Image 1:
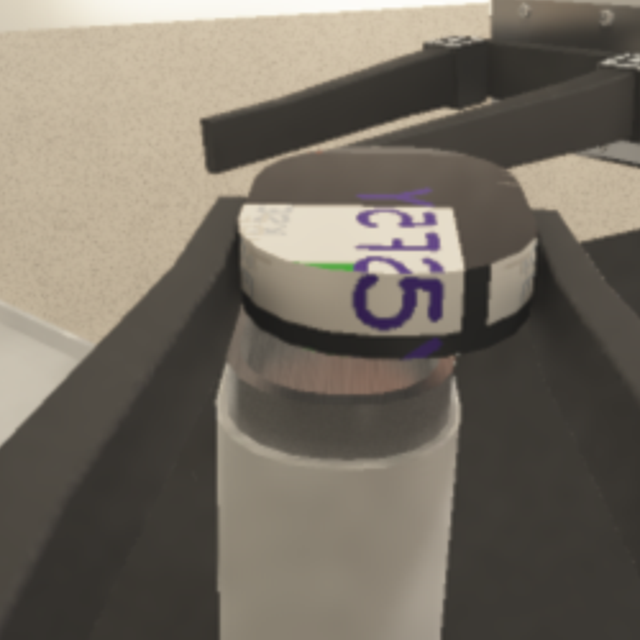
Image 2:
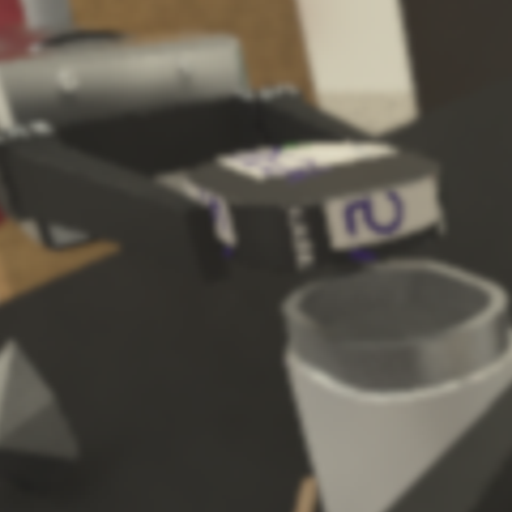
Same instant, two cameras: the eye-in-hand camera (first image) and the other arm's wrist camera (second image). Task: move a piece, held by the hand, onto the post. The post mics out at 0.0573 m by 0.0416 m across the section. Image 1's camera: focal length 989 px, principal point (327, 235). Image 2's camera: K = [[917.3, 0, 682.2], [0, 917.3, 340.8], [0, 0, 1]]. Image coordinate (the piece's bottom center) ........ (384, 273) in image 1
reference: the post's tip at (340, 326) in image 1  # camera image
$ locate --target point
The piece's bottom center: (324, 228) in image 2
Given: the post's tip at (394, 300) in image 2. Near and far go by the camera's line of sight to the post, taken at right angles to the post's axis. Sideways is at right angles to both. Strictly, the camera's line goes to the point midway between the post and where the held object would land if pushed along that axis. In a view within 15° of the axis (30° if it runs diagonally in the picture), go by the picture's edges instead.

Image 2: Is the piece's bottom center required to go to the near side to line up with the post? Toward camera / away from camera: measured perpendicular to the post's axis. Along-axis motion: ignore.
Yes
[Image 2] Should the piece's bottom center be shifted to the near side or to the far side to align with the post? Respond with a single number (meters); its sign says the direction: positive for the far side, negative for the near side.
-0.009
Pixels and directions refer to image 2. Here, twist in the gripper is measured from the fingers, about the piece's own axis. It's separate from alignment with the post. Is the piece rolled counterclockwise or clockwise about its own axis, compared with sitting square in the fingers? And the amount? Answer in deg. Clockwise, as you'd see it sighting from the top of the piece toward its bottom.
0°
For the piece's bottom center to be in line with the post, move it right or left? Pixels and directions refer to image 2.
Right
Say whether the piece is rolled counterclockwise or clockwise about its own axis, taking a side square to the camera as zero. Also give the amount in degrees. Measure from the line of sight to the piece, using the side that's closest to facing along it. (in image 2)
Counterclockwise, 22°
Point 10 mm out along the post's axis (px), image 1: (342, 279)
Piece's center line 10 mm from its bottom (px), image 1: (386, 219)
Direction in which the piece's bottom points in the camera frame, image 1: [0.00, 0.93, 0.36]
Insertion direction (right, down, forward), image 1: [-0.03, 0.93, 0.36]
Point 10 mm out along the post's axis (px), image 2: (386, 260)
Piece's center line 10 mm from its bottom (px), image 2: (316, 186)
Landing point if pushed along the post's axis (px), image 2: (339, 296)
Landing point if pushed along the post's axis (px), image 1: (380, 361)
